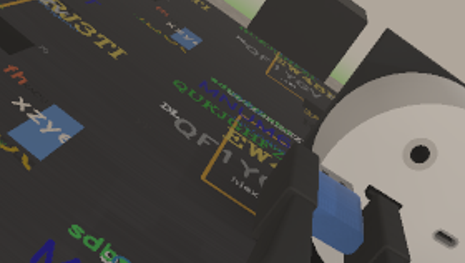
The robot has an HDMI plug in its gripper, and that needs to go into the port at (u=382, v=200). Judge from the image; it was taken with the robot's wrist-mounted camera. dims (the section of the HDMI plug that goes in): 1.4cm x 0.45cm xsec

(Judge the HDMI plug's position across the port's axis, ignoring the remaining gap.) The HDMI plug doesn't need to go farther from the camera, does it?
Yes, it does.
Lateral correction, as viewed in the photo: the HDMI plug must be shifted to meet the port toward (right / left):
Right
